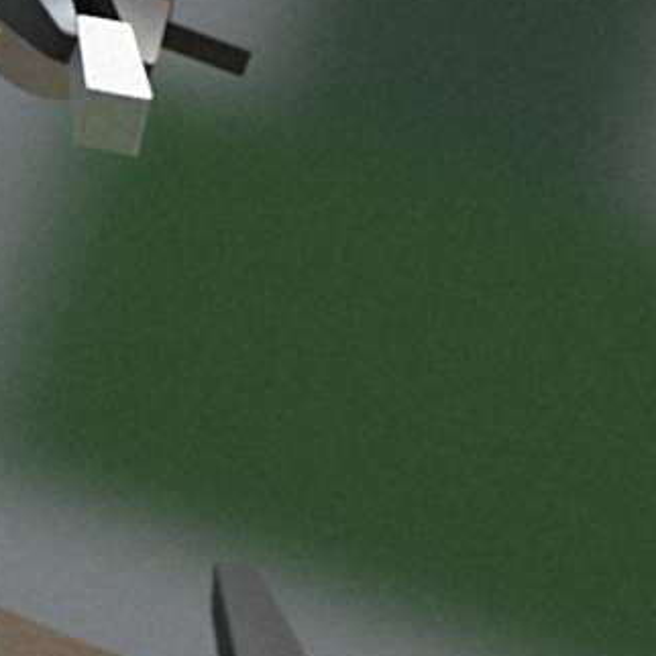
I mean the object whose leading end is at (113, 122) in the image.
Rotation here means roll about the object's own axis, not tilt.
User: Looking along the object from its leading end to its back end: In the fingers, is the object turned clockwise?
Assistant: No
